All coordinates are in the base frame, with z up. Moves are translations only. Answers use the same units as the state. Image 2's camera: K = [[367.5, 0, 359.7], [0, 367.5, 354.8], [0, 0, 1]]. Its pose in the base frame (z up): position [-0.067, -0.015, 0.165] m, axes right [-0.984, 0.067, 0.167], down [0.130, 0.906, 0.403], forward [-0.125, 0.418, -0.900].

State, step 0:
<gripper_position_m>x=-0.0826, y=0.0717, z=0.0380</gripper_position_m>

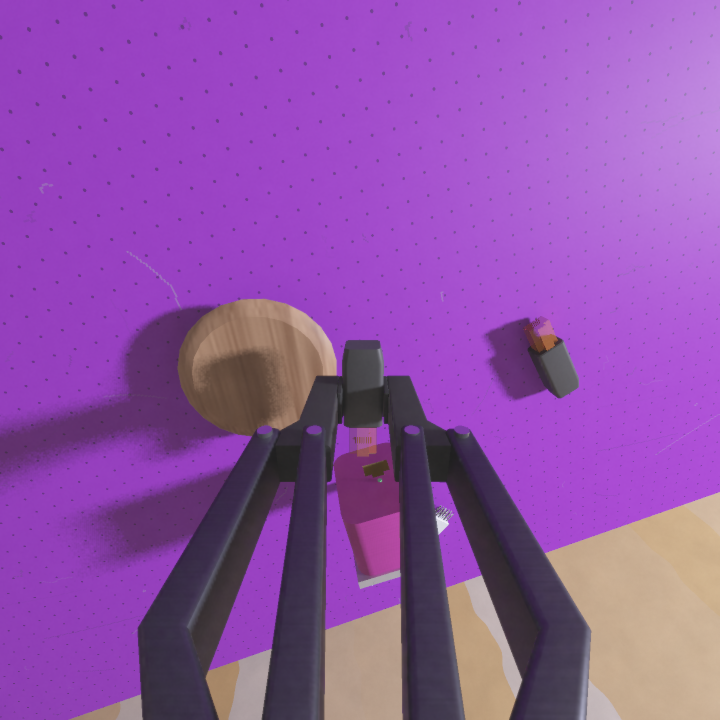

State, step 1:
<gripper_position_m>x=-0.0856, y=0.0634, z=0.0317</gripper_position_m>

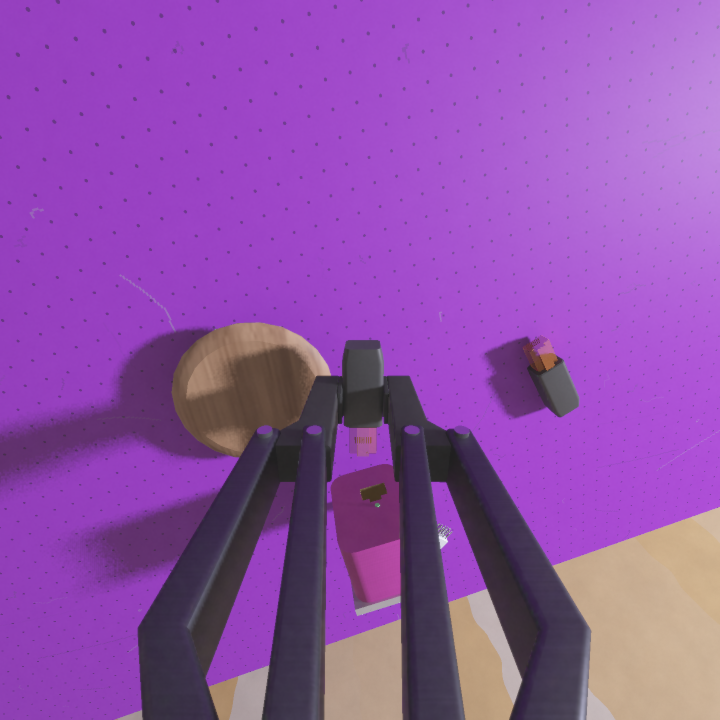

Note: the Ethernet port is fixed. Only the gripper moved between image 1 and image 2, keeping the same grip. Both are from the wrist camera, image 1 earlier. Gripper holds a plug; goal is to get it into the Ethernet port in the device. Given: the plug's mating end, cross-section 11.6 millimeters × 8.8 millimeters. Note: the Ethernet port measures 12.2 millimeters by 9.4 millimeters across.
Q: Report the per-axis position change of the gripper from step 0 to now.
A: x=-0.0030, y=-0.0083, z=-0.0063
